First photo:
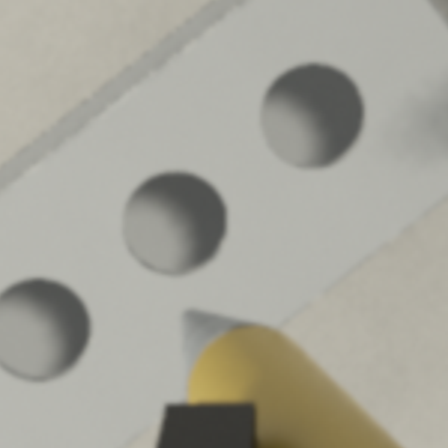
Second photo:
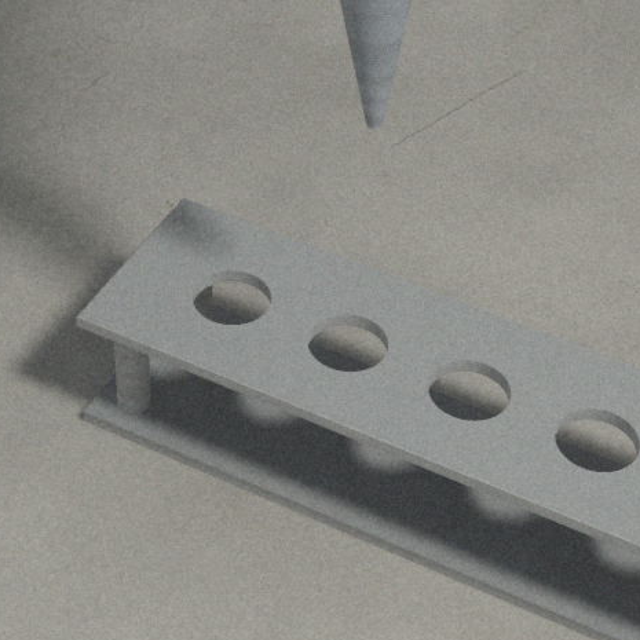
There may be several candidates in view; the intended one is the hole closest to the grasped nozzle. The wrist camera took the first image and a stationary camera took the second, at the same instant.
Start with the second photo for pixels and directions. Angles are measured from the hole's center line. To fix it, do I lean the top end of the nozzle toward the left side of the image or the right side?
Right side
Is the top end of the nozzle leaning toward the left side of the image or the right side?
Left side
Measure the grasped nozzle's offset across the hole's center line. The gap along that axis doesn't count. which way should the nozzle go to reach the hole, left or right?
left
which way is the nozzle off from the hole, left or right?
right
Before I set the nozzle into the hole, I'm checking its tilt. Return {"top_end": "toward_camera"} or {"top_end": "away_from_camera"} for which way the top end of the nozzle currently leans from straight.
{"top_end": "away_from_camera"}
